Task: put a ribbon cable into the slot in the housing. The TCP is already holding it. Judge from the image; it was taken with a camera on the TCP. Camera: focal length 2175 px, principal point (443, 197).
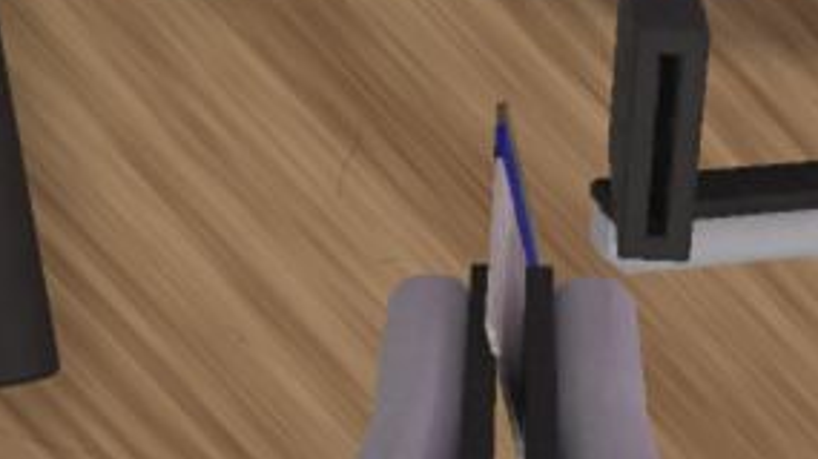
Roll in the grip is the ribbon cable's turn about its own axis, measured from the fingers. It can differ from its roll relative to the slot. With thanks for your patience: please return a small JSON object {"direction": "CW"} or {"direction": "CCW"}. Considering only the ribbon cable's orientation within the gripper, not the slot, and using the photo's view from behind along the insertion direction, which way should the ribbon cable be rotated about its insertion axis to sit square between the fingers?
{"direction": "CW"}
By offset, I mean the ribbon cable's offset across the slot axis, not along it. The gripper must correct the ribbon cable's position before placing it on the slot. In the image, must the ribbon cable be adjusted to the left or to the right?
To the right
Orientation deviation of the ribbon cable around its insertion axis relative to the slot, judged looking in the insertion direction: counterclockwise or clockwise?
counterclockwise
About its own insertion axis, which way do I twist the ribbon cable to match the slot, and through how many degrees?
Clockwise, through 15 degrees.
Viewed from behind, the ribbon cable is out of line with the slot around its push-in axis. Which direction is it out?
Counterclockwise
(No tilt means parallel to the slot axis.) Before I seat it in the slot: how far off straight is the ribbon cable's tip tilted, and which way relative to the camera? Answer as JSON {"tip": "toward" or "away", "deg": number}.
{"tip": "toward", "deg": 2}
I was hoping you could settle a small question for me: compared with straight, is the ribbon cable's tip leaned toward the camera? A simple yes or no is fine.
Yes
